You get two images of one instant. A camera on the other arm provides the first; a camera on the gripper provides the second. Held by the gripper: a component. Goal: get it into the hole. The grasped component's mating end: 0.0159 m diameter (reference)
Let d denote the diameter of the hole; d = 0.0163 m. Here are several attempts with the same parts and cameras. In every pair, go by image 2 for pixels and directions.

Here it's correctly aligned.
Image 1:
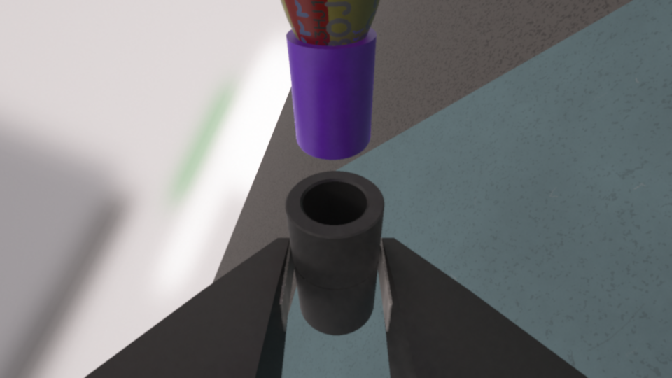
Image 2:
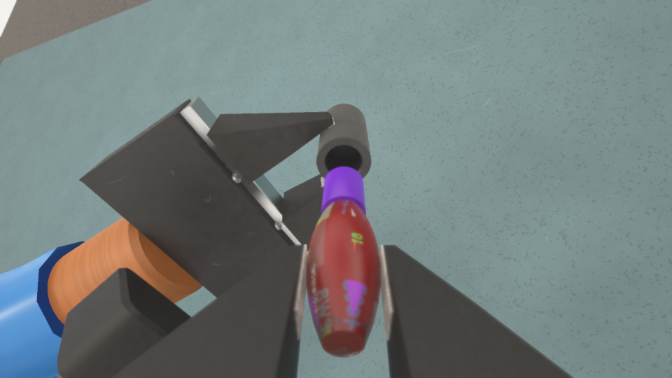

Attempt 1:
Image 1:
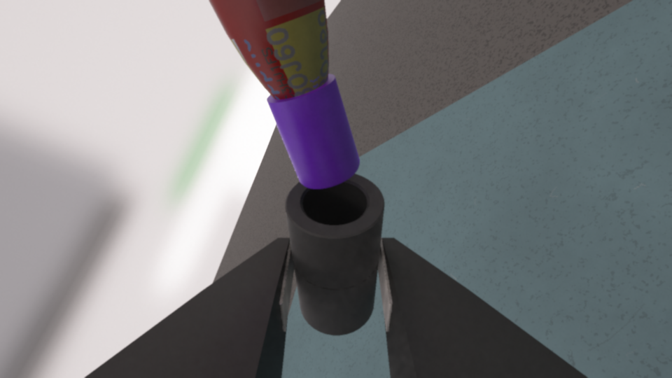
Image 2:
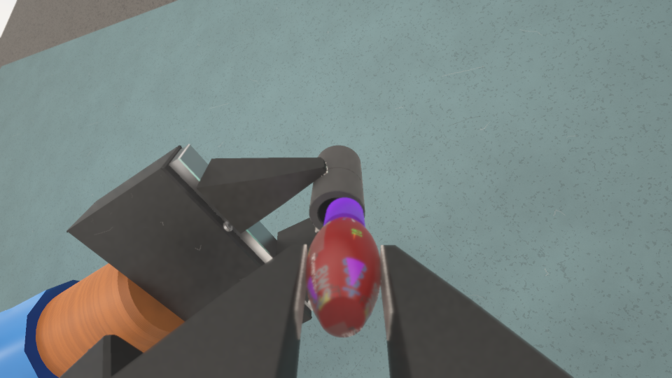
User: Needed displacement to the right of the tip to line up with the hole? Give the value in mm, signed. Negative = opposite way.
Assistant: -3.4
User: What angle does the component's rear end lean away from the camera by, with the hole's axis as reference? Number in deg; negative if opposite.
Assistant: -18
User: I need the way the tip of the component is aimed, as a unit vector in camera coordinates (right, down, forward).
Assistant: [0.03, -0.24, 0.97]

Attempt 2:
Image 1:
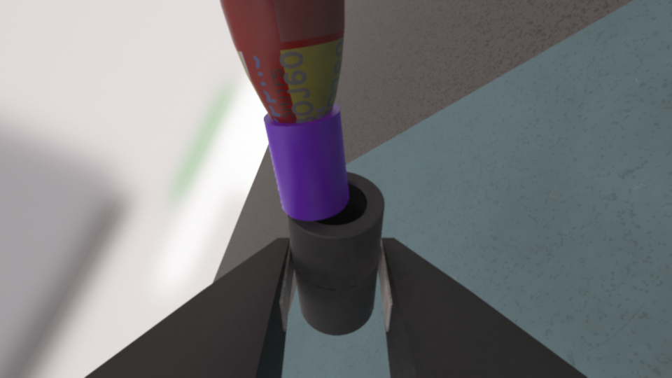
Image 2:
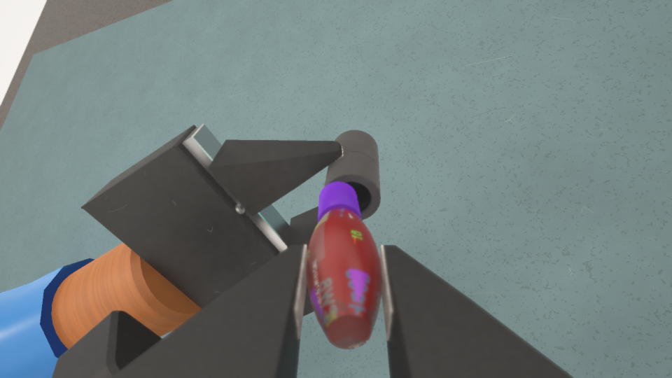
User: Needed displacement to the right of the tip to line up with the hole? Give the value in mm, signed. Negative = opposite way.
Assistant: 5.6
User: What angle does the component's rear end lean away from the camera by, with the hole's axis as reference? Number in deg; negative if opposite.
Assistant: -10
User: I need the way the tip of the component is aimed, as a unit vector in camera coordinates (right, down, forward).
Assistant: [-0.03, -0.39, 0.92]

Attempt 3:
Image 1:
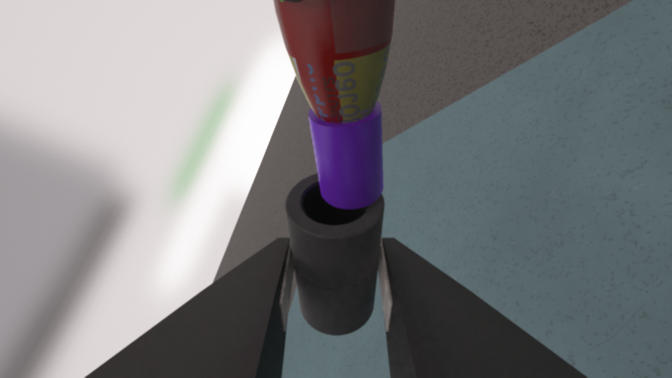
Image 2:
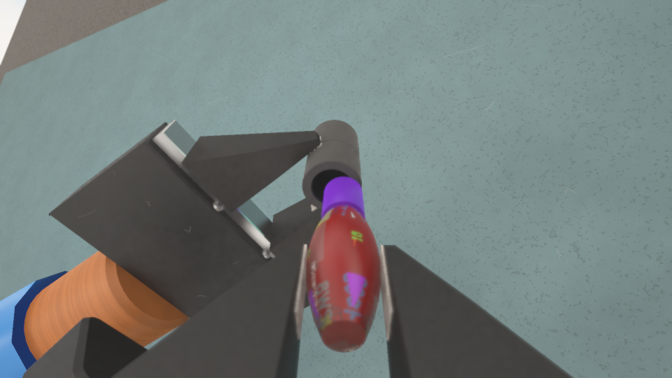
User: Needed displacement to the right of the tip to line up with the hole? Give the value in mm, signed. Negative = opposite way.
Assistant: -4.7
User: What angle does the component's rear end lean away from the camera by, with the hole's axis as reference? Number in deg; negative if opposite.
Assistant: -6
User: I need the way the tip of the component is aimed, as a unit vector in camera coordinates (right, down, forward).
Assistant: [0.02, -0.44, 0.90]

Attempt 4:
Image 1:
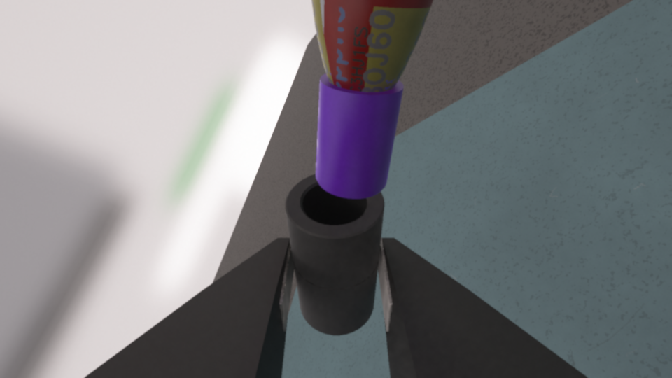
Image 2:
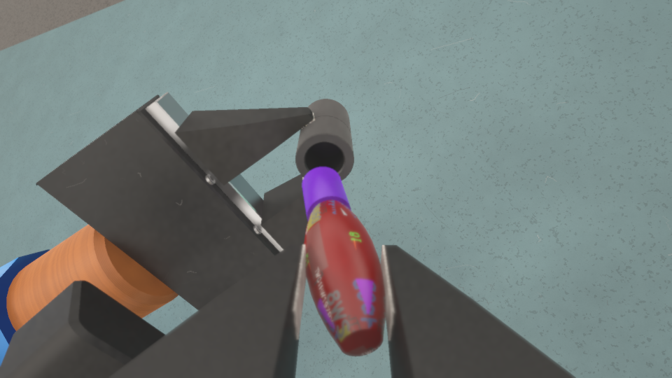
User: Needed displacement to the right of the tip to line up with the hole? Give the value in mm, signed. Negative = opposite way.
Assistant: 1.0
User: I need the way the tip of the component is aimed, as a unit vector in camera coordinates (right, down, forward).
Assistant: [-0.16, -0.53, 0.83]
